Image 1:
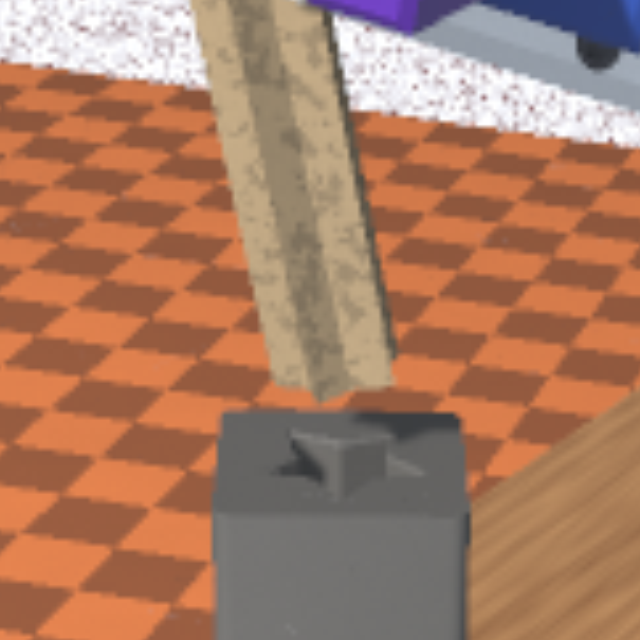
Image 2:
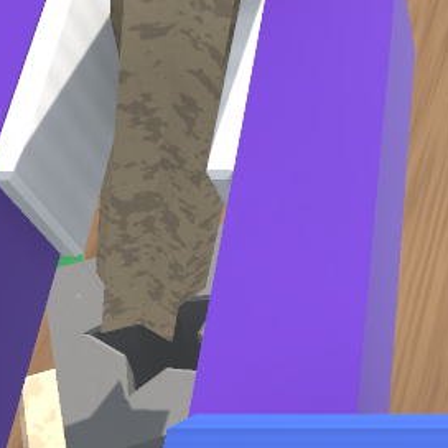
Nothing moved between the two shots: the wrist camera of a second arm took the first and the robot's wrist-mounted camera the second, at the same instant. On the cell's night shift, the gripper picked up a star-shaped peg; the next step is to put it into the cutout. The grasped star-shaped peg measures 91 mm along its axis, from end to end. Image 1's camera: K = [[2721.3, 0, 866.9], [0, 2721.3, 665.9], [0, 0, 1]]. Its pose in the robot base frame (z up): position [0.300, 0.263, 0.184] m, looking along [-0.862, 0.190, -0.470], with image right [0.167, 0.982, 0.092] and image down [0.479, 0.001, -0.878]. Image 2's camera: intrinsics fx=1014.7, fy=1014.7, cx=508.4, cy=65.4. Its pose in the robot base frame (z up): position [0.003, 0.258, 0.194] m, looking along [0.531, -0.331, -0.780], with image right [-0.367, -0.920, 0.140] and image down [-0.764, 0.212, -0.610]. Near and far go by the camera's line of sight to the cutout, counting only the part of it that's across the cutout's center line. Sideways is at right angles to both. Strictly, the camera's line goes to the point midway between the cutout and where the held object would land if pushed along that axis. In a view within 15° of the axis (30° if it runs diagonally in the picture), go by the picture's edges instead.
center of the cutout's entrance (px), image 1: (342, 461)
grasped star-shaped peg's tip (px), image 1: (342, 377)
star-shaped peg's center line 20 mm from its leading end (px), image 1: (300, 173)
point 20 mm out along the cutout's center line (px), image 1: (342, 262)
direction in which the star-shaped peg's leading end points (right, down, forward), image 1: [0.10, 0.87, 0.49]
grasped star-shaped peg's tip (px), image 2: (147, 295)
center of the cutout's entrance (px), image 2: (159, 333)
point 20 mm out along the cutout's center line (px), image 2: (134, 255)
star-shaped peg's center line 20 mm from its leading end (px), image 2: (160, 200)
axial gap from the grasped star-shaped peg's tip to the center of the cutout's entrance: 8.9 mm
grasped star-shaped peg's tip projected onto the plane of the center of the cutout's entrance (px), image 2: (157, 327)
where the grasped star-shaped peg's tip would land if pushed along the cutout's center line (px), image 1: (342, 464)
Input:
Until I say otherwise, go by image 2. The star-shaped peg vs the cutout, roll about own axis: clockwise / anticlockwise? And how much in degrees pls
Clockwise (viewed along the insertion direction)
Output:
22° clockwise
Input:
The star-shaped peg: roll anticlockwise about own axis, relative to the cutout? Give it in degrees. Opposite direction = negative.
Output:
-22
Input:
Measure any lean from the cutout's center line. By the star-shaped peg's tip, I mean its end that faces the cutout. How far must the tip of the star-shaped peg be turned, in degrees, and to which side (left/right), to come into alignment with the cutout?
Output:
11 degrees, right
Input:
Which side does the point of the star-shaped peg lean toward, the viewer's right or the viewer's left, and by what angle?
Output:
The viewer's left, 11°
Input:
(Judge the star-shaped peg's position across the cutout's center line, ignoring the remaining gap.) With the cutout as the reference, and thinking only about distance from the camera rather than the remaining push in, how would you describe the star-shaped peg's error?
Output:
Further from the camera than the target
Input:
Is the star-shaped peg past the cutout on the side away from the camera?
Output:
Yes
